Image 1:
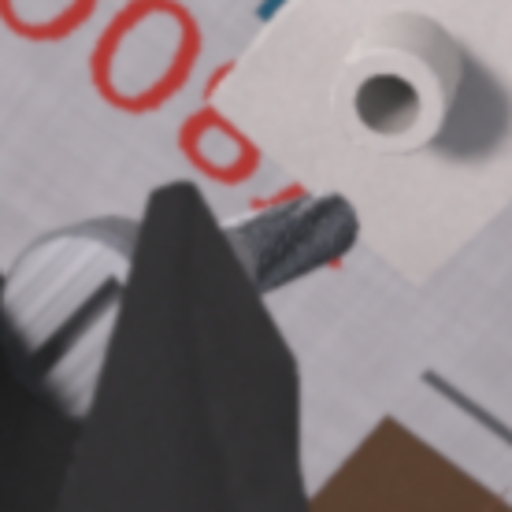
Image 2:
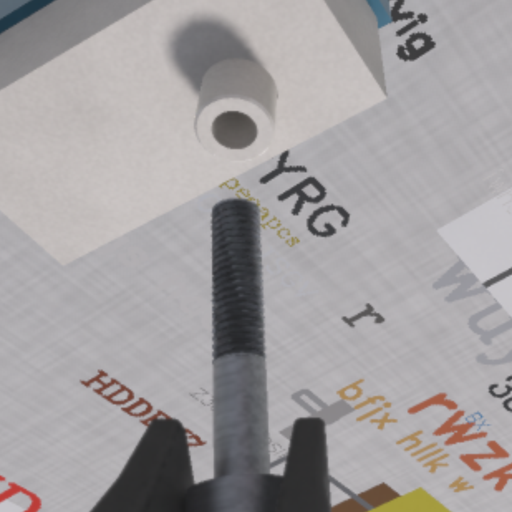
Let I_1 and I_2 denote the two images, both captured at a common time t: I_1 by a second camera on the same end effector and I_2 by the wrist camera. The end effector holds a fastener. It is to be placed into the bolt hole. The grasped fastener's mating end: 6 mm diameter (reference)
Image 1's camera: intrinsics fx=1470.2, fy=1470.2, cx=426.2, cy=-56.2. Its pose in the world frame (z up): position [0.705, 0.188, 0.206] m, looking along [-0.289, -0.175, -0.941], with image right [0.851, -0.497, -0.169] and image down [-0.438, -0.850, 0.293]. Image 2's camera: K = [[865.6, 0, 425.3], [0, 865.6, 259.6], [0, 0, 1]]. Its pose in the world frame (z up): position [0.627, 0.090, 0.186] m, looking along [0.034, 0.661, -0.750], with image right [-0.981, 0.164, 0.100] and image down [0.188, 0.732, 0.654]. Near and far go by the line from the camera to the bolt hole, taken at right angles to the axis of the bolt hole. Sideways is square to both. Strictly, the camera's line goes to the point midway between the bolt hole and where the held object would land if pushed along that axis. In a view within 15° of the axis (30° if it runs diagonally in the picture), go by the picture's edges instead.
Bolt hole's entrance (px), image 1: x=387, y=104
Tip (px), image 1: x=327, y=224
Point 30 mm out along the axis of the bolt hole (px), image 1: x=311, y=260
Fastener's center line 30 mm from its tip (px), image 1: x=150, y=296
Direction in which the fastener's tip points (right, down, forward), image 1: [0.31, 0.03, 0.95]
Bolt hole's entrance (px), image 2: x=234, y=130
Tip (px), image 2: x=235, y=209
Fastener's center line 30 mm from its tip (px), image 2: x=241, y=448
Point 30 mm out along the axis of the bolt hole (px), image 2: x=217, y=271
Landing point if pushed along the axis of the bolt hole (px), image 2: x=245, y=120
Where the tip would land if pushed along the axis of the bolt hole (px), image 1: x=376, y=123
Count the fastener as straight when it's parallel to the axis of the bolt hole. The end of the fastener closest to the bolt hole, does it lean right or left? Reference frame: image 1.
It leans right.
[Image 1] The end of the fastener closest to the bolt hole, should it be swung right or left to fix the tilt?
It should be swung left.
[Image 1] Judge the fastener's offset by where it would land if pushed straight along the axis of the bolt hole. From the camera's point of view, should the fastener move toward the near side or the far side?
Toward the near side.
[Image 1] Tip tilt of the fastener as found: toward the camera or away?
As found, the tip is tilted 13° away from the camera.
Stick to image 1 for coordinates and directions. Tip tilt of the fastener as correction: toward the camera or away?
As correction, the tip should be tilted 13° toward the camera.
